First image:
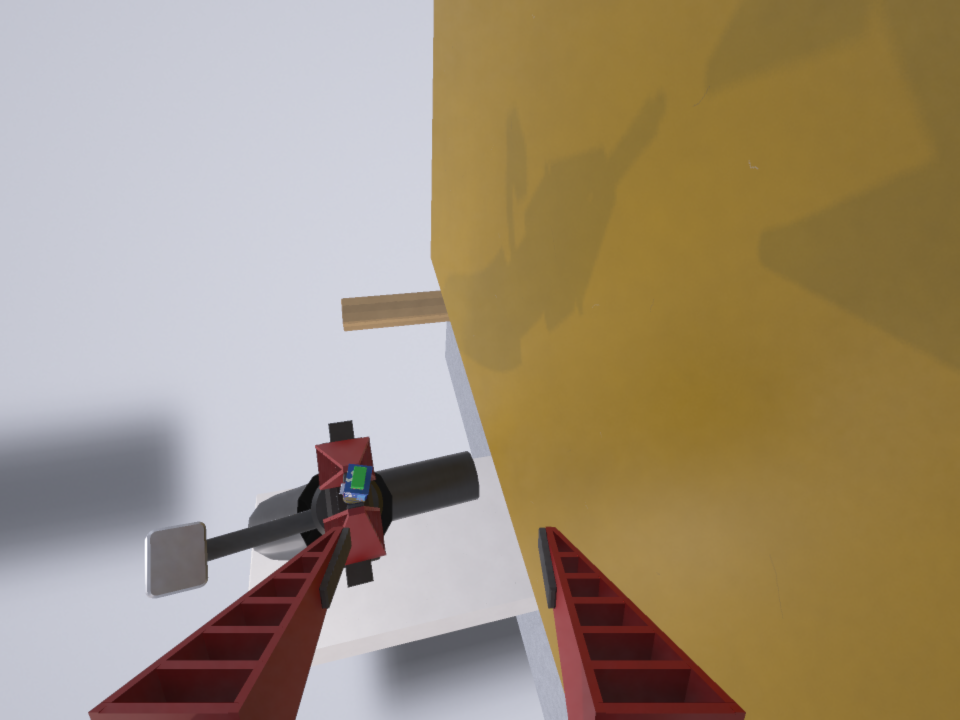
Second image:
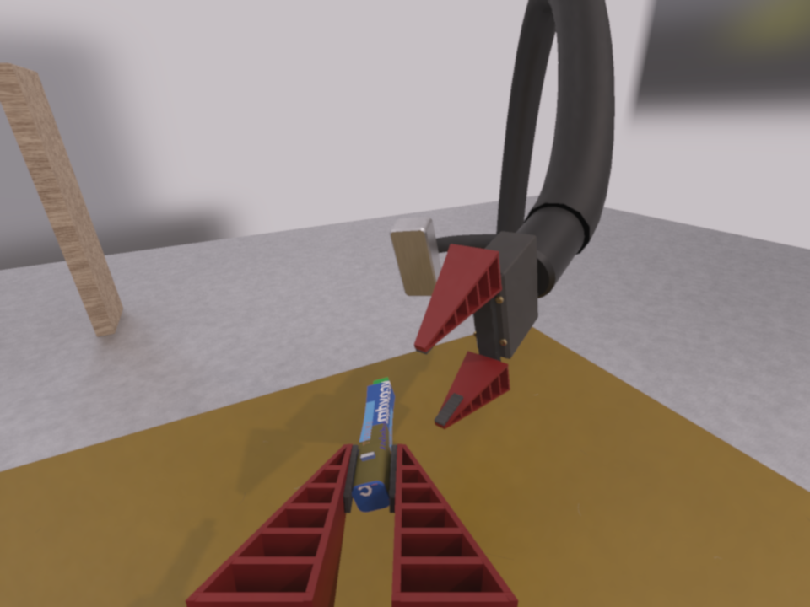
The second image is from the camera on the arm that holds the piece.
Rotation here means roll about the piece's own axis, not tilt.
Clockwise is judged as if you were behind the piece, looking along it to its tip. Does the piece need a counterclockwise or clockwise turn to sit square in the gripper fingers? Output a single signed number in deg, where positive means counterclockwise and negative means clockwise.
-17
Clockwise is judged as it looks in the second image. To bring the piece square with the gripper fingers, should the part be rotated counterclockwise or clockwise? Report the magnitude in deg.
17 deg clockwise
